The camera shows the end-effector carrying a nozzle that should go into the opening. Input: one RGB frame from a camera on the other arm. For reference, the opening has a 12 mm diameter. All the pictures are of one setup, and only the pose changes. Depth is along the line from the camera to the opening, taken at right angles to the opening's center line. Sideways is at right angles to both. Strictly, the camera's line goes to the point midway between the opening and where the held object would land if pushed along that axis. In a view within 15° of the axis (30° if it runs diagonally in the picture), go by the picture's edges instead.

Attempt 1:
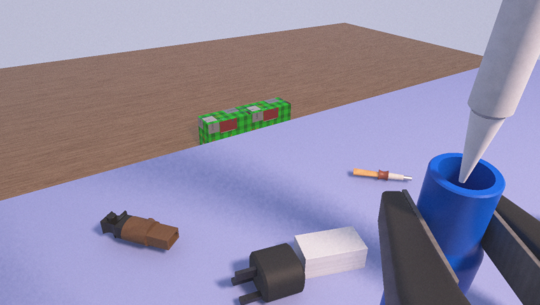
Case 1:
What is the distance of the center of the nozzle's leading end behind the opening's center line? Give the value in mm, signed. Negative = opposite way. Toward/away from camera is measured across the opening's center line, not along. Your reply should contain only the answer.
-4

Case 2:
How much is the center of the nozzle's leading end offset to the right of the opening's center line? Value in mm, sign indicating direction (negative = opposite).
0
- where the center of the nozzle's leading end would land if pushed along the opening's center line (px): (461, 181)
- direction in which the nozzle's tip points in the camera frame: [-0.01, 0.81, 0.59]

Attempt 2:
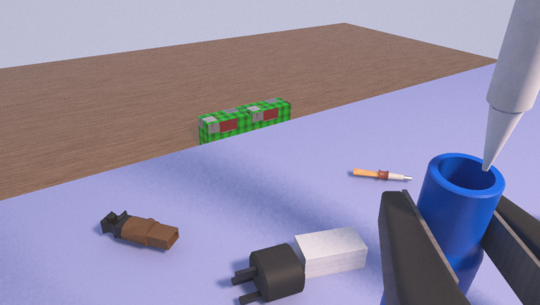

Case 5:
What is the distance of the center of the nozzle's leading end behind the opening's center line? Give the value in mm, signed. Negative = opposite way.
3

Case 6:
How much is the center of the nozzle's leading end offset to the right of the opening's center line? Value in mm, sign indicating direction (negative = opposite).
3

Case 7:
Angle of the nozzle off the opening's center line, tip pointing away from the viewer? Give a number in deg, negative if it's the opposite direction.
7
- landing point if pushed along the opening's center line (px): (484, 170)
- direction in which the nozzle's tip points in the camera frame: [0.10, 0.76, 0.64]

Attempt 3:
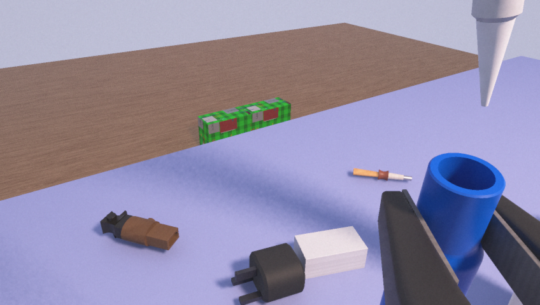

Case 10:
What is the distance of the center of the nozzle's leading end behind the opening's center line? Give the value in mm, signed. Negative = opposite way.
2

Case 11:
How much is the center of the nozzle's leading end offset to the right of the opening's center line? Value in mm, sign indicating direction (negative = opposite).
-1

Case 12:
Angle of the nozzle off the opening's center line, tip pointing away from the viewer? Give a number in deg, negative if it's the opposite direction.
0
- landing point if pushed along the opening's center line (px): (462, 166)
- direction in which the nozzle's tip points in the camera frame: [0.15, 0.86, 0.49]
